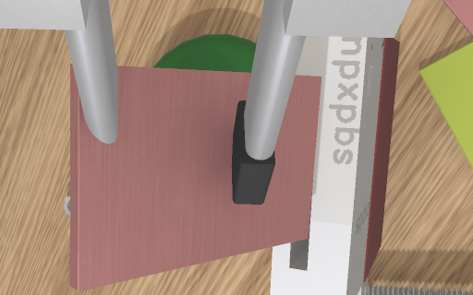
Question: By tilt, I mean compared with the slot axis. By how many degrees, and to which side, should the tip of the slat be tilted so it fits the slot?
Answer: 26° to the left

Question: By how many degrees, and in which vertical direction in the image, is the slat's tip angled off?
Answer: 2° down

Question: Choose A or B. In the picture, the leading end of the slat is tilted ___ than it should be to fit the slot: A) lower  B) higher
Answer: A

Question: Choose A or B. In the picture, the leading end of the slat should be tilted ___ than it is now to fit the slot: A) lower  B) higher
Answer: B

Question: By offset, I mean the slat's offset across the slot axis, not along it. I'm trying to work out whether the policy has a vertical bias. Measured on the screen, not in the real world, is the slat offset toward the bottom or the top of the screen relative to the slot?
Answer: Top

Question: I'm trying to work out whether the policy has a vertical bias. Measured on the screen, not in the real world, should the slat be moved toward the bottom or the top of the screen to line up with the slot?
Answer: Bottom

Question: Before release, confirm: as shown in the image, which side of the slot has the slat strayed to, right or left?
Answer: Right

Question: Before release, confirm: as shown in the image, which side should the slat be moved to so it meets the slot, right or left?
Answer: Left

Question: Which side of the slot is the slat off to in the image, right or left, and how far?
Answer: Right, 3 mm
